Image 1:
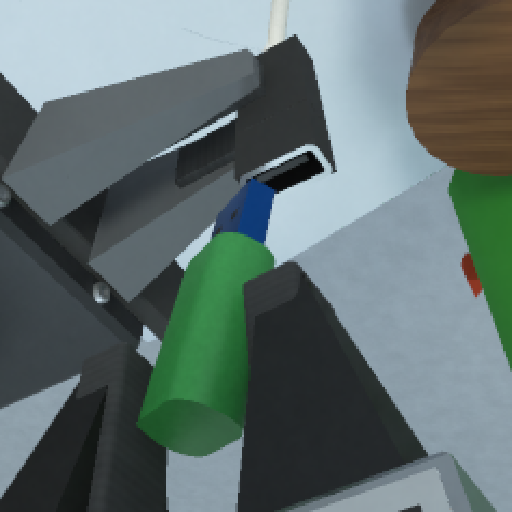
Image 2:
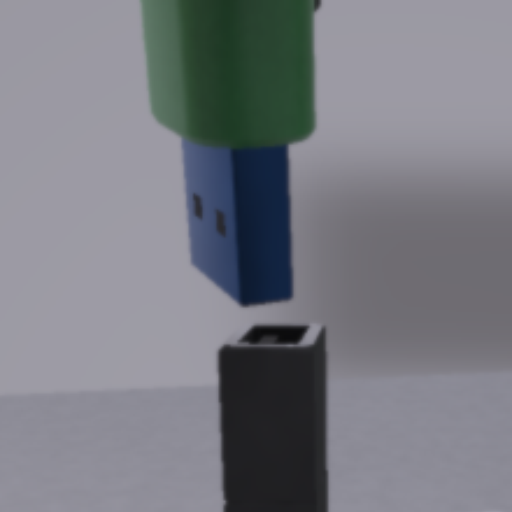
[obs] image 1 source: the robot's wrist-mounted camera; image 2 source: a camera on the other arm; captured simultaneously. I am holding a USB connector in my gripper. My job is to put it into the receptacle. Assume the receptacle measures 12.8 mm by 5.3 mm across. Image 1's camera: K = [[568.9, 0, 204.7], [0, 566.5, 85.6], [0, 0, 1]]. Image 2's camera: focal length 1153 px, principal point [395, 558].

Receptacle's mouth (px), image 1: [284, 175]
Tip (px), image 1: [245, 202]
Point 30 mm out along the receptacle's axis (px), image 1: [298, 328]
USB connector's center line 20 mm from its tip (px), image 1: [217, 311]
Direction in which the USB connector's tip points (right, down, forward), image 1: [0.24, -0.59, 0.77]
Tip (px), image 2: [240, 282]
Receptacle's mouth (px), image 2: [275, 334]
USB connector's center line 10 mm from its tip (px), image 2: [233, 154]
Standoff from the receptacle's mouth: 0.0050 m
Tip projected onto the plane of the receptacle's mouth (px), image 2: [242, 344]
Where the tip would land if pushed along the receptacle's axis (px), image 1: [245, 183]

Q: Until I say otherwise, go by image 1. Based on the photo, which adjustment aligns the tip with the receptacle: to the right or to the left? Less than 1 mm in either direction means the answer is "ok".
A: Right

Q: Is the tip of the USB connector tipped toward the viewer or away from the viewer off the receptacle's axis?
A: Toward

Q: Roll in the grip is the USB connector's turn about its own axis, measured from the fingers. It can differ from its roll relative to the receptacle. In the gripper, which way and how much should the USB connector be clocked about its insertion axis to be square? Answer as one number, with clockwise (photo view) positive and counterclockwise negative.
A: 28°

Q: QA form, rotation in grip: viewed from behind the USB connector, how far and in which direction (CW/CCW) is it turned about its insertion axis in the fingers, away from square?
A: 28° CCW

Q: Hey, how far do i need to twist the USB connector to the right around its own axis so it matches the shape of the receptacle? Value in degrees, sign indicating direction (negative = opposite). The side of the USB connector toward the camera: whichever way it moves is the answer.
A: 28

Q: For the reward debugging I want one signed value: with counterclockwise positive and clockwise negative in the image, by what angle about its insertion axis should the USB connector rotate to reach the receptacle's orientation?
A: -28°

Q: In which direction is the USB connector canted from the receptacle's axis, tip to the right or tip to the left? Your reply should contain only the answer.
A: Right

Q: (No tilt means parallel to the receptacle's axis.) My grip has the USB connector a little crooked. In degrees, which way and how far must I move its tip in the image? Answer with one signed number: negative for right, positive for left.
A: 11°

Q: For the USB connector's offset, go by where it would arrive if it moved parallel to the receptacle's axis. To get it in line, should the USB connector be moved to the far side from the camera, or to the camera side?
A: To the camera side, 1.4 mm.

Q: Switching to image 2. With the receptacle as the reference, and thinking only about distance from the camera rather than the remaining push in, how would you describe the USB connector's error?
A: Closer to the camera than the target

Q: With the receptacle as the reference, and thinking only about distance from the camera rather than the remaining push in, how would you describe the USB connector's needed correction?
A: Further from the camera
